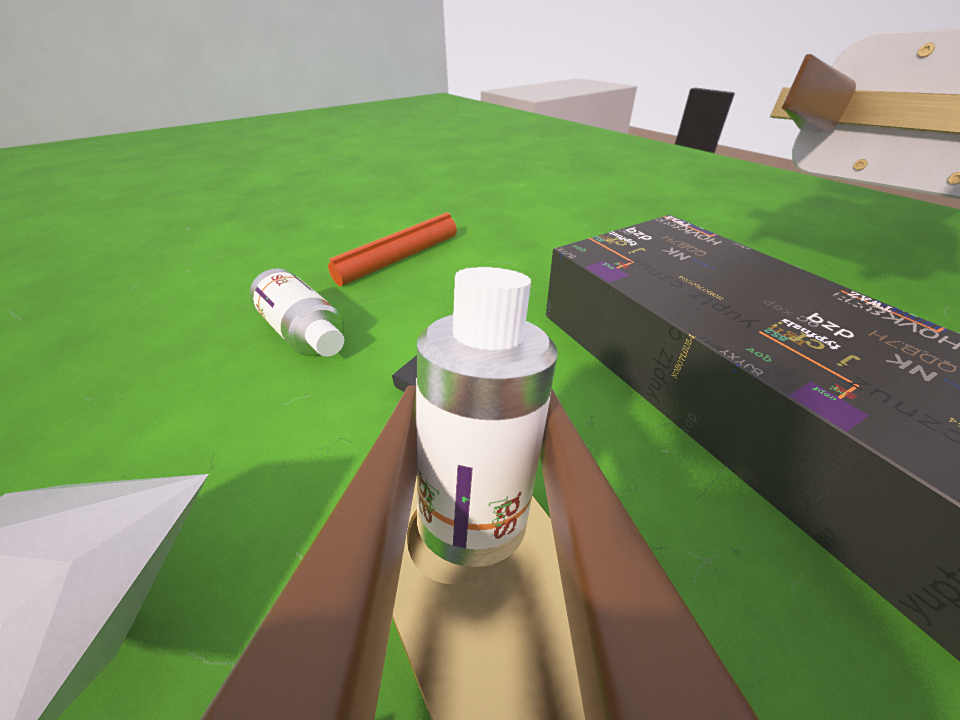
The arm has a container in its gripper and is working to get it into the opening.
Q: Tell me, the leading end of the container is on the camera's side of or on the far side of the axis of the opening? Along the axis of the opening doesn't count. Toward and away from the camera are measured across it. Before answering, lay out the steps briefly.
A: Bottom at (471, 521), opening at (455, 531)
Gap along the axis ≈ 18.2 mm
Pushed straight in, it lands at (473, 550)
Its miss has a component of 21.7 px towards the camera
Scale that way ≈ 3.27 px/mm
Offset = 21.7 / 3.27 = 6.6 mm
So: camera's side
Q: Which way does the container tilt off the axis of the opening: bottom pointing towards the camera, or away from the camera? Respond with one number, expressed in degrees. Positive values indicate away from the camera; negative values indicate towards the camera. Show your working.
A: Bottom at (471, 521)
50 mm back along its center line: (486, 356)
If it were straight, that would be at (462, 393)
The difference has a component of 40.4 px away from the camera
At about 3.48 px/mm, that's 40.4 / 3.48 = 11.6 mm
Its upper end leans asin(11.6 / 50) = 13° that way, so its bottom points towards the camera
So: -13
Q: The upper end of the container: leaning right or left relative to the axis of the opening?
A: right
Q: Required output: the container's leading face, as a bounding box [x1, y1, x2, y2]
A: [424, 487, 517, 564]
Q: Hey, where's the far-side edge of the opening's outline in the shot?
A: (452, 487)
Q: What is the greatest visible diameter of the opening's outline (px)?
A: 99
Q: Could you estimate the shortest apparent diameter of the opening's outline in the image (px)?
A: 94
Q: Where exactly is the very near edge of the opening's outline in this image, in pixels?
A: (460, 583)
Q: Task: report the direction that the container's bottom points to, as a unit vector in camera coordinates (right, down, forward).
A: [-0.07, 0.89, 0.46]
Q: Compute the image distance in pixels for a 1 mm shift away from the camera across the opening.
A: 3.1
